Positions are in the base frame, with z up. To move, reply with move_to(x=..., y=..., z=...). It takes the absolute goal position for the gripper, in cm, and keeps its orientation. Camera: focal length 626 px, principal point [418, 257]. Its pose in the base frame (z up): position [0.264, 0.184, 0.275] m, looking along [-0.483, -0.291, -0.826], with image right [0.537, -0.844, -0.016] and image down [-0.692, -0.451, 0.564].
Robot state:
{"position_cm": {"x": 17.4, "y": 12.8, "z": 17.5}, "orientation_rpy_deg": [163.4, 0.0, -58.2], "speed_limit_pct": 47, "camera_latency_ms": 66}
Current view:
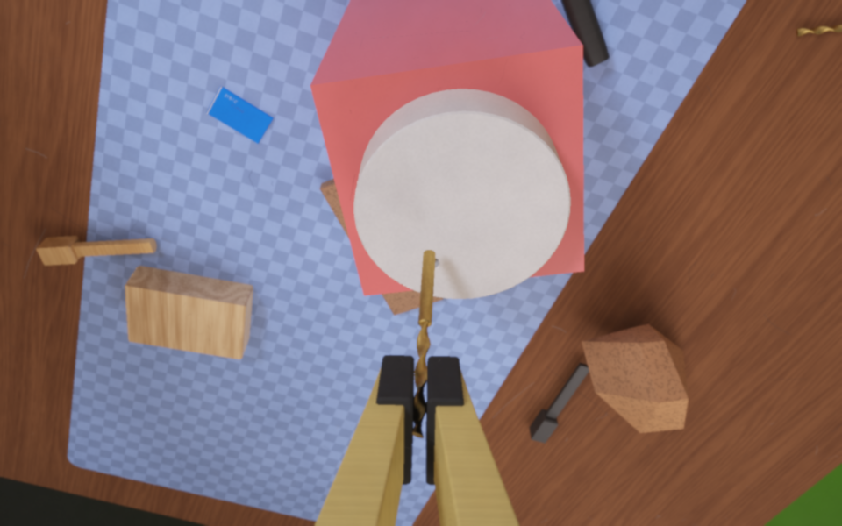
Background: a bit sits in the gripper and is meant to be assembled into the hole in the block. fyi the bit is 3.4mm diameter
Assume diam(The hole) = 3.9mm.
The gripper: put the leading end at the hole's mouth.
move_to(x=16.7, y=12.3, z=16.8)
